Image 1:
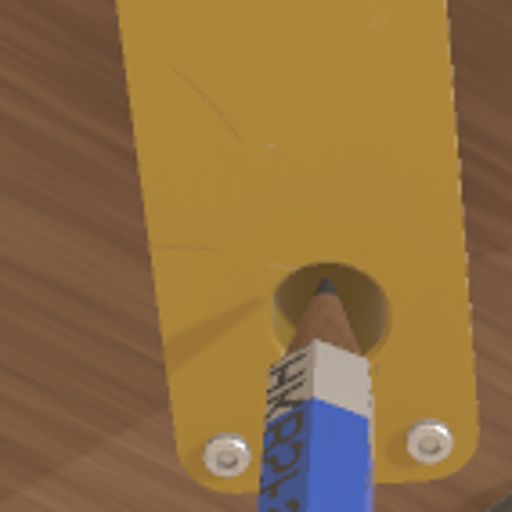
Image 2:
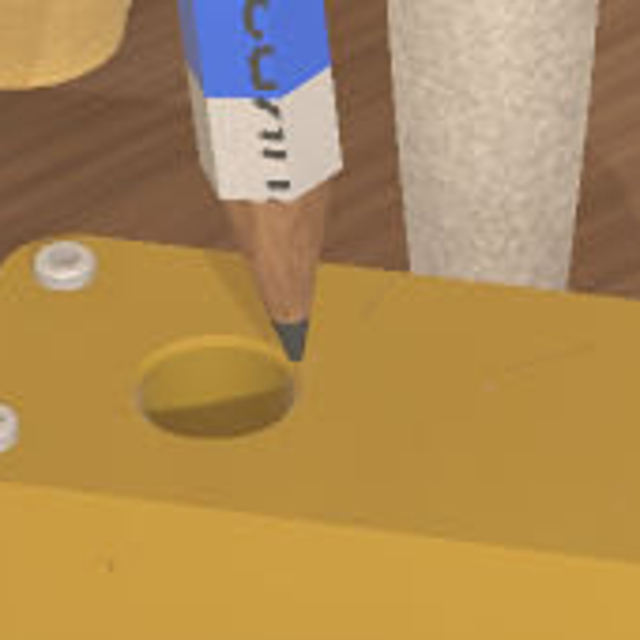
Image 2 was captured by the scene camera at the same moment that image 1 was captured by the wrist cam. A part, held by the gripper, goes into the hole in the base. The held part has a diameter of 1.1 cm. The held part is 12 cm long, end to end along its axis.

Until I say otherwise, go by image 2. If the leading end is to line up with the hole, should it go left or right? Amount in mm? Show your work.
Leading end at [295, 358], hole at [216, 386]
Gap along the axis ≈ 4.0 mm
Pushed straight in, it lands at [296, 400]
Its miss has a component of 80.3 px right
Scale that way ≈ 12.8 px/mm
Offset = 80.3 / 12.8 = 6.3 mm
Final answer: Left, 6.3 mm
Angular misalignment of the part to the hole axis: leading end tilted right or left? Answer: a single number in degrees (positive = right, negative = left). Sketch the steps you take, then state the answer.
Leading end at [295, 358]
30 mm back along its center line: [251, 12]
If it were straight, that would be at [286, 16]
The difference has a component of 34.8 px left
At about 13.8 px/mm, that's 34.8 / 13.8 = 2.5 mm
Its rear end leans asin(2.5 / 30) = 5° that way, so its leading end points right
Final answer: 5
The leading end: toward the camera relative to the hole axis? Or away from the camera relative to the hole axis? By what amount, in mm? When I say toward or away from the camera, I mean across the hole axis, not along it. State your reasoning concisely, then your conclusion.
Image 2: leading end at [295, 358], hole at [216, 386]
Image 1: leading end at [326, 281], hole at [327, 317]
Let g be the gap along the axis, d the offset away from image 2's camera, and s the offset to the right in image 2
s ≈ 6.3 mm
In image 2 it looks 1.9 mm out along the axis: 0.81 g + 0.59 d - 0.01 s = 1.9
In image 1 it looks -0.4 mm across the axis (right is positive): -0.92 d - 0.39 s = -0.4
Solving: g = 4.1 mm, d = -2.2 mm
Final answer: Toward, 2.2 mm
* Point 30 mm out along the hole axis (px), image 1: [318, 486]
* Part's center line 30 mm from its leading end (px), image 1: [317, 475]
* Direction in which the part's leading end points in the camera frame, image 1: [0.00, -0.41, 0.91]
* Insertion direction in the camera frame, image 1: [0.01, -0.33, 0.94]
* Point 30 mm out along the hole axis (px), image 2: [201, 51]
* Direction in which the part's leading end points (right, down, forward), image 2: [0.12, 0.72, 0.68]
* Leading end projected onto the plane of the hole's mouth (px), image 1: [327, 262]
